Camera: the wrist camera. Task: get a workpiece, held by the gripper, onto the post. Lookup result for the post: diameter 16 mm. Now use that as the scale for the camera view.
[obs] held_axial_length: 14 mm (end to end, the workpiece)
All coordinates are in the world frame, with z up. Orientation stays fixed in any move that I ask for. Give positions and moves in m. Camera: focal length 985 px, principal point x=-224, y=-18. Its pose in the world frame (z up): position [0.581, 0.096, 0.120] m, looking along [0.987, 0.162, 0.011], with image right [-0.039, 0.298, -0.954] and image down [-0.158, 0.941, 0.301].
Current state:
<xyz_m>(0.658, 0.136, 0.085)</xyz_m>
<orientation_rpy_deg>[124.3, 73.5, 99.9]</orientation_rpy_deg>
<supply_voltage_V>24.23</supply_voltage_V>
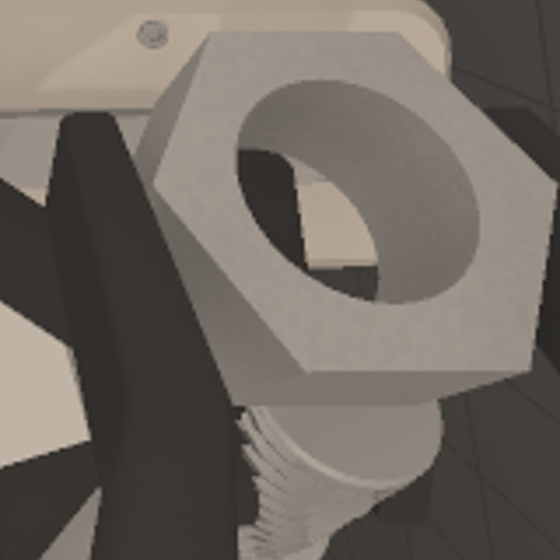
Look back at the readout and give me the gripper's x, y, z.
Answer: (0.658, 0.136, 0.085)
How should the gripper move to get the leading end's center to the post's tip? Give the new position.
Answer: (0.657, 0.150, 0.083)
